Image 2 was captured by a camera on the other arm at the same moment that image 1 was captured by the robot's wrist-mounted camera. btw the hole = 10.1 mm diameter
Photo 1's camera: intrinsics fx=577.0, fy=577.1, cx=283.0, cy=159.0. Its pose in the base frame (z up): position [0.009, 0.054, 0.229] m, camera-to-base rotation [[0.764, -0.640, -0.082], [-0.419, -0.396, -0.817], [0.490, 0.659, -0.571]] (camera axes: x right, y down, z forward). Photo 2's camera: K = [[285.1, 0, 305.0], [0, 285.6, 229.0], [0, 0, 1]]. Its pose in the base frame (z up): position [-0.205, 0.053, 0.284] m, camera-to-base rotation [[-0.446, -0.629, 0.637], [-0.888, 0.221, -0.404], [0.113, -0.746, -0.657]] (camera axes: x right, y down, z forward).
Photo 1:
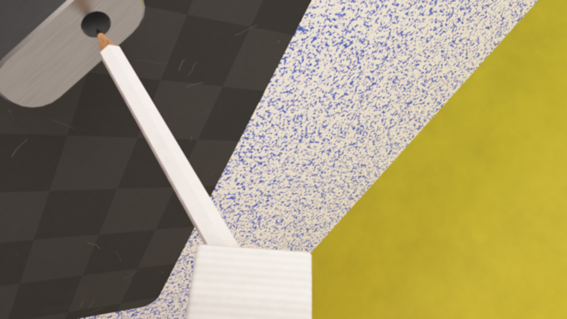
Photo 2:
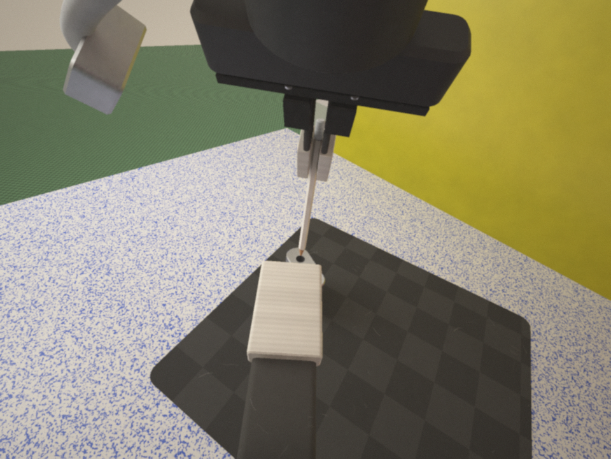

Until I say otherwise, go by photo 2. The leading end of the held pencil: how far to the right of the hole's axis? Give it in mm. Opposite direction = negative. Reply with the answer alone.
-0.1
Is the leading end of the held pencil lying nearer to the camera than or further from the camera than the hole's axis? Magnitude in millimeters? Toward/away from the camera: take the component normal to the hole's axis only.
0.6 mm nearer
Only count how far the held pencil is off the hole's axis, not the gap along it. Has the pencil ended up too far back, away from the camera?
No
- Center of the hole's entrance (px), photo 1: (96, 24)
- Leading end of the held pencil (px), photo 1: (97, 30)
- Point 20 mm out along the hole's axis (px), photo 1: (115, 57)
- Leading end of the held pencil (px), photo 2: (300, 257)
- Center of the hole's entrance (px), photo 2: (300, 258)
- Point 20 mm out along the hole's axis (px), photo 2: (302, 245)
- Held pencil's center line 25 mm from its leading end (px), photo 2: (303, 240)
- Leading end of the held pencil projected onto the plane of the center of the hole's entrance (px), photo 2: (300, 259)
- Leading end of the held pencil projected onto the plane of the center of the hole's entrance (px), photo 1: (94, 24)
